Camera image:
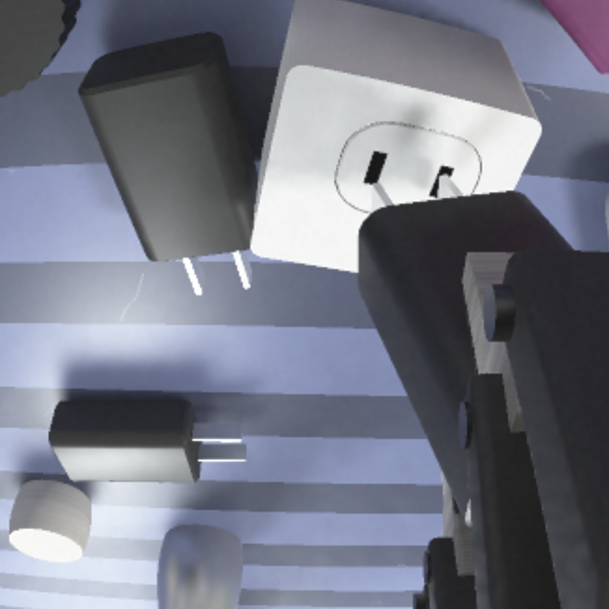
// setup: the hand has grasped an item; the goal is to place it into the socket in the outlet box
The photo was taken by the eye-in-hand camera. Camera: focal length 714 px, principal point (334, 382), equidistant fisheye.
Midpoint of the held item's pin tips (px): (408, 193)
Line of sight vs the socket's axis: 36 degrees
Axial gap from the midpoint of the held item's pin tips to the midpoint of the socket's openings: 4.2 mm
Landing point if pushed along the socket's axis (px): (406, 179)
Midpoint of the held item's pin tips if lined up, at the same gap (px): (410, 188)
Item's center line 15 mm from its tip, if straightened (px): (416, 247)
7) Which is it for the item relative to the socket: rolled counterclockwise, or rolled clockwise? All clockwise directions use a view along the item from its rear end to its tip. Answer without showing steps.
Counterclockwise
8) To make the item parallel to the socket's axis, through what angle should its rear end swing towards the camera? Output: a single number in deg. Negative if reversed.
-5
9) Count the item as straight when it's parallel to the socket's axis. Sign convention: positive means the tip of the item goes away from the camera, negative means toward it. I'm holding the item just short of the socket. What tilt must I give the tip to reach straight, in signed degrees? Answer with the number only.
-5
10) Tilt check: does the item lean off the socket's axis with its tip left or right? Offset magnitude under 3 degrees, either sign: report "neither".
Left
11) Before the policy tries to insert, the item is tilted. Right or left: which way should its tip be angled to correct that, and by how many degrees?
Right, 15 degrees
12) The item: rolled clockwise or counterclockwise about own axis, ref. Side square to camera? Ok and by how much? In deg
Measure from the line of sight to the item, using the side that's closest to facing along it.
32 degrees clockwise
